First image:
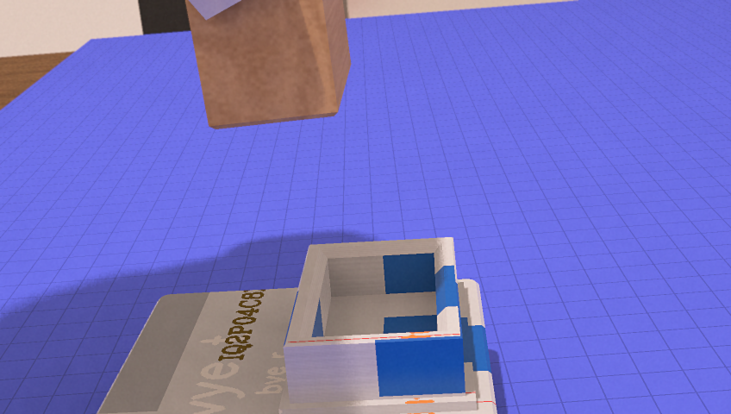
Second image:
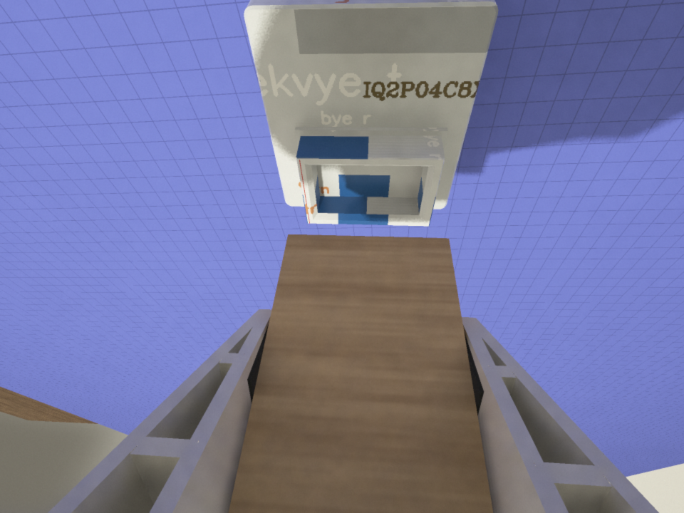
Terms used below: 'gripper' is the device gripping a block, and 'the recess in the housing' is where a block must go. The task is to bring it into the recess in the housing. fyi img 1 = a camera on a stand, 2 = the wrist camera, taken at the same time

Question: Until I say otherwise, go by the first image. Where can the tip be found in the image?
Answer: (286, 97)

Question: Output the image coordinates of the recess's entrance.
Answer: (376, 285)

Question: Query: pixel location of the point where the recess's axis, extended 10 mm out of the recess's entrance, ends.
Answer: (373, 242)

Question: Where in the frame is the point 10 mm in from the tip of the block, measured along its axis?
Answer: (279, 48)

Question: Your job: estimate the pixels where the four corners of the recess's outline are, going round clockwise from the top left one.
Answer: (326, 250), (433, 245), (437, 326), (309, 332)

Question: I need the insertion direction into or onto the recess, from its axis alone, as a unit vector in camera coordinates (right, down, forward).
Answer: [0.08, 0.94, 0.34]

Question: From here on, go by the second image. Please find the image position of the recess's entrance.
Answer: (368, 195)

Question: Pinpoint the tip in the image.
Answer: (366, 262)

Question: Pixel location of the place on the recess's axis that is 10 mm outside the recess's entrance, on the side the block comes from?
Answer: (367, 214)

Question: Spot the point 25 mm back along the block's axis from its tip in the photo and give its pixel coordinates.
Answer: (364, 345)

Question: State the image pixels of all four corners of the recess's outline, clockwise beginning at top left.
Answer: (310, 168), (428, 170), (419, 218), (317, 216)

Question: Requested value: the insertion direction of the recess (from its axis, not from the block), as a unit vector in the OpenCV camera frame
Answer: [0.06, -0.80, 0.59]

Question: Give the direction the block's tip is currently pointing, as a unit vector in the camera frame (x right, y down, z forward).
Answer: [0.06, -0.77, 0.63]

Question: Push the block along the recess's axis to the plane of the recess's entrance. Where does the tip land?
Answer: (369, 163)

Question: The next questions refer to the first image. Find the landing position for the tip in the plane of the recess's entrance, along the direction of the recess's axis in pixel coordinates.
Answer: (307, 288)

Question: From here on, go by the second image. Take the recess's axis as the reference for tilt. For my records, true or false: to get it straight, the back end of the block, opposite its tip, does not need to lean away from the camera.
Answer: False

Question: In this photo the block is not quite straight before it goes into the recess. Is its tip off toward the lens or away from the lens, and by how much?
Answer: Away from the lens, 2.8°

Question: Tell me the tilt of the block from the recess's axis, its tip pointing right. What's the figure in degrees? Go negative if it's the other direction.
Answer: -0.1

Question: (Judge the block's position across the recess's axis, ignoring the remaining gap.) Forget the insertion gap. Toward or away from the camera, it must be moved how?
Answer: Away from the camera

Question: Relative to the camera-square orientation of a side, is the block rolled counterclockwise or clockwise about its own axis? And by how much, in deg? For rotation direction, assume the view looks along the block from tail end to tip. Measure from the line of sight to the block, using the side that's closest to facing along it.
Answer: 0.0°
